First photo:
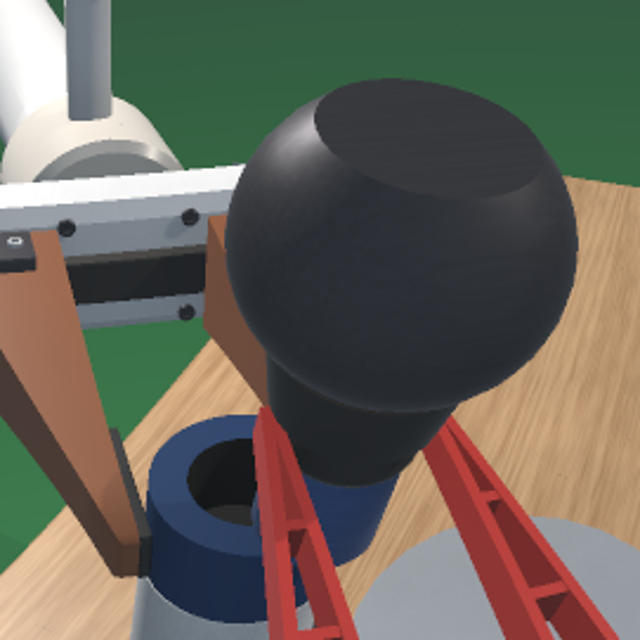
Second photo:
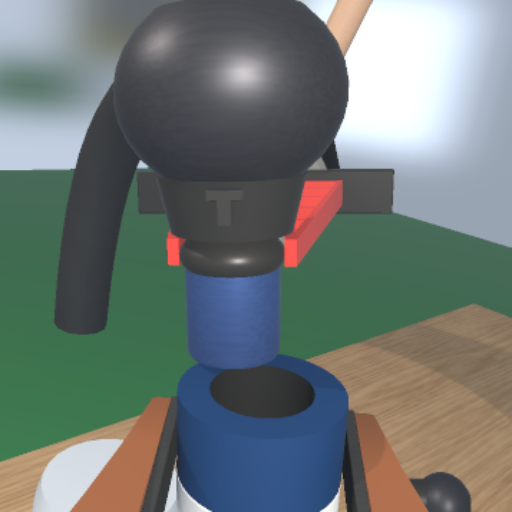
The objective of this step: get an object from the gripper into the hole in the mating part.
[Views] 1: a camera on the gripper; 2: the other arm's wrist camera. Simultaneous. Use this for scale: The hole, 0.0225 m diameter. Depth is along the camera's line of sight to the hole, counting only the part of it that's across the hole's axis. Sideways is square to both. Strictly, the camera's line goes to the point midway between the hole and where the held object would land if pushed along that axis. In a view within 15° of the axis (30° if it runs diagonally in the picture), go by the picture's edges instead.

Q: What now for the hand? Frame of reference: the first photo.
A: Swing the object's back end 4° left, pivoting on its leading end. Move the object 12.4 mm left and 9.5 mm away from the camera. Then guide it straight in.
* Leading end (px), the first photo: (312, 522)
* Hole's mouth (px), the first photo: (249, 480)
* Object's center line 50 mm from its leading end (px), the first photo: (387, 293)
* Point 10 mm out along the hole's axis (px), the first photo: (256, 440)
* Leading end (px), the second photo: (233, 351)
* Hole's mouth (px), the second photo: (262, 389)
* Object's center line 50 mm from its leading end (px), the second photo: (230, 136)
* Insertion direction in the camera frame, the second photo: [-0.02, 0.96, 0.30]
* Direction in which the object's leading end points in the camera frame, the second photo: [0.03, 0.97, 0.23]
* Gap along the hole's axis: 1.8 mm
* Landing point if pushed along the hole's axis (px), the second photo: (233, 357)
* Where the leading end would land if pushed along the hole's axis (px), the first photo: (311, 528)

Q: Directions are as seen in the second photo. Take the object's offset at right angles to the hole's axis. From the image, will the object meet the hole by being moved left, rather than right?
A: No

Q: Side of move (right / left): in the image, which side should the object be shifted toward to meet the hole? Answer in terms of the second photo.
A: Right
